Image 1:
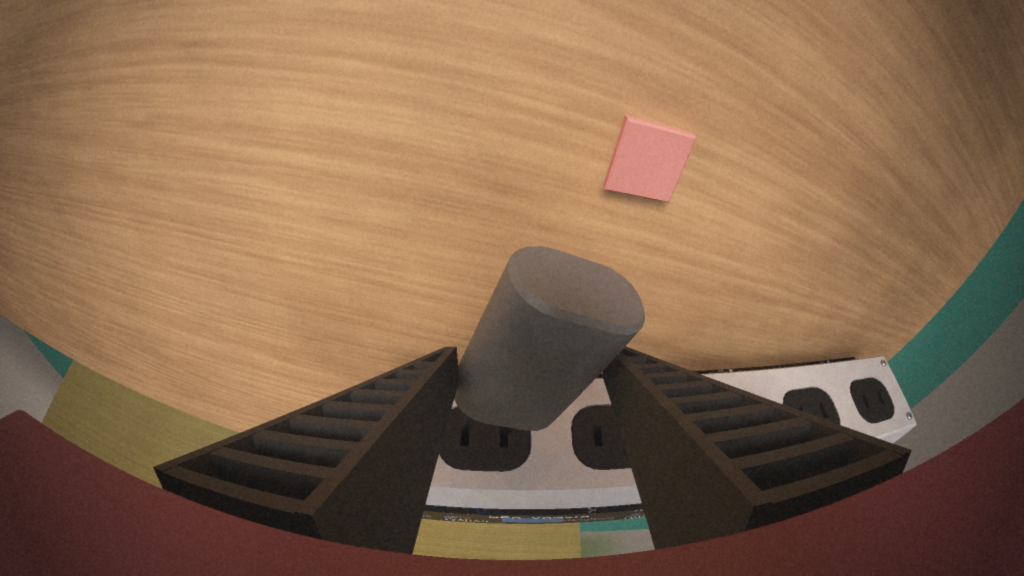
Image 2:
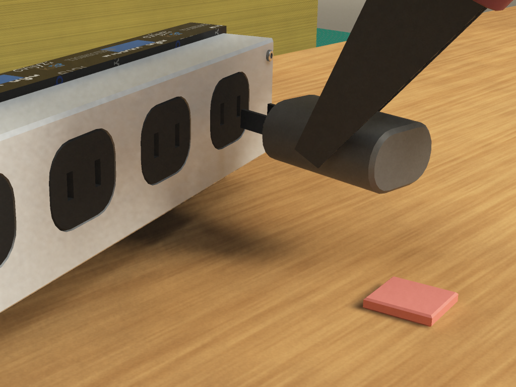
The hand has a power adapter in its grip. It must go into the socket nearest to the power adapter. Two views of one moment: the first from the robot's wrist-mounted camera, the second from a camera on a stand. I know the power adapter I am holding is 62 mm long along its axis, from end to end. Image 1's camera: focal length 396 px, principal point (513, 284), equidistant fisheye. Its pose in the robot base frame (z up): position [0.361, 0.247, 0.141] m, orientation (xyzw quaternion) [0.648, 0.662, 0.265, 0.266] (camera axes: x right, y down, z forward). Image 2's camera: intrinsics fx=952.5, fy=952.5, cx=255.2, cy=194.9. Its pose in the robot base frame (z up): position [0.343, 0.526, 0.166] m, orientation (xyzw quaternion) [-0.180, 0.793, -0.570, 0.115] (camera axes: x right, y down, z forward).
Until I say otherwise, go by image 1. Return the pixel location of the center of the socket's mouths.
(484, 436)
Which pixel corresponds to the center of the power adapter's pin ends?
(486, 423)
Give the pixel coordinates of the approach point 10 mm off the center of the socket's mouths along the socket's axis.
(483, 423)
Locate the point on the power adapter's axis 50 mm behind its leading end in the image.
(557, 322)
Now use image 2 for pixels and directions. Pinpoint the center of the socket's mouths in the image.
(230, 110)
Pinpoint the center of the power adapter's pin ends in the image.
(254, 115)
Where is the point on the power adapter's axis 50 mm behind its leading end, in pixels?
(372, 149)
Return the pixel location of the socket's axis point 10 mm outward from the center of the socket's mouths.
(257, 113)
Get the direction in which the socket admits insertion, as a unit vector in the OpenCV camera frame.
[-0.91, -0.15, 0.39]
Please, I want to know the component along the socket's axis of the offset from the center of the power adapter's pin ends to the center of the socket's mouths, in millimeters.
10 mm
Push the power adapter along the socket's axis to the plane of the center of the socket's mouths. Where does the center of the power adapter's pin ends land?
(229, 111)
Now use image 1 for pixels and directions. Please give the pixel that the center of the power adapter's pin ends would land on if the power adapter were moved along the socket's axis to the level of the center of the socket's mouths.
(487, 435)
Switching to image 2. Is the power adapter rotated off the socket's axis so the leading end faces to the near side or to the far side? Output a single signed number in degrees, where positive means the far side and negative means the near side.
19
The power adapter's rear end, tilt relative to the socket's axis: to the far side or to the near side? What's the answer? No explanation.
Near side
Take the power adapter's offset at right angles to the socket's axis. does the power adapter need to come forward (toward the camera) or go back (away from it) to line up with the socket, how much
back, 1 mm
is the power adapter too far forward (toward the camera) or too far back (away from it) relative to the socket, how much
too far forward, 1 mm
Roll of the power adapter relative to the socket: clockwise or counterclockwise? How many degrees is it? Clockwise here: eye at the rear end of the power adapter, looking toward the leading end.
0°
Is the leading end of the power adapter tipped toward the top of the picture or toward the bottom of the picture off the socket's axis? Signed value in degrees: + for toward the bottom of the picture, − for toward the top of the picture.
-6
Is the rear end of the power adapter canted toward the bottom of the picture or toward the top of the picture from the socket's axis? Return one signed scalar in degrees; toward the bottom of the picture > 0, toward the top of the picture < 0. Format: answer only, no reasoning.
6
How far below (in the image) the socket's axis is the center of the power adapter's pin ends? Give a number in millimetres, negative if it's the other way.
1
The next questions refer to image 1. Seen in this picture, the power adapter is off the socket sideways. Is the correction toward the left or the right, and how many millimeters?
Toward the left, 1 mm
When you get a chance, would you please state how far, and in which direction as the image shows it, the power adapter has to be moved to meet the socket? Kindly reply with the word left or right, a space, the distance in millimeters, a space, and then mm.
left 1 mm
